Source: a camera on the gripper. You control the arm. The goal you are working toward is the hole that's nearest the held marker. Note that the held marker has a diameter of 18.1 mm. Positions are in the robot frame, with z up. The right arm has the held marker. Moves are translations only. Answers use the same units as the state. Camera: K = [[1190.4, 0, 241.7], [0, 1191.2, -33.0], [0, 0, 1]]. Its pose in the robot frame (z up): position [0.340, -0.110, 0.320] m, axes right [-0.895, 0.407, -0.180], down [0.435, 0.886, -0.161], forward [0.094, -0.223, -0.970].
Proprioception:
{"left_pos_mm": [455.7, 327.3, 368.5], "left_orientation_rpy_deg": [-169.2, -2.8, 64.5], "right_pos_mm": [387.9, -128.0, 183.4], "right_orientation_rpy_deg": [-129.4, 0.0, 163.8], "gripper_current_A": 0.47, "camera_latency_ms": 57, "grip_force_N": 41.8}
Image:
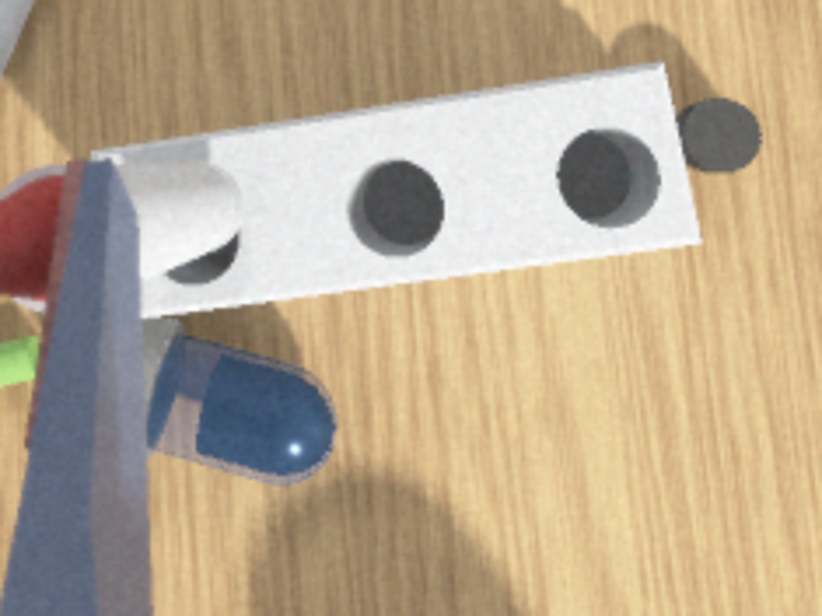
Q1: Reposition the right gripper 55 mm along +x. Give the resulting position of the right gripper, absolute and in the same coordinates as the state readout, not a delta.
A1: [442.9, -128.0, 183.4]

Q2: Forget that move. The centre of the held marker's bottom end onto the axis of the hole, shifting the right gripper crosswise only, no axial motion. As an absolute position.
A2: [394.2, -123.4, 183.4]
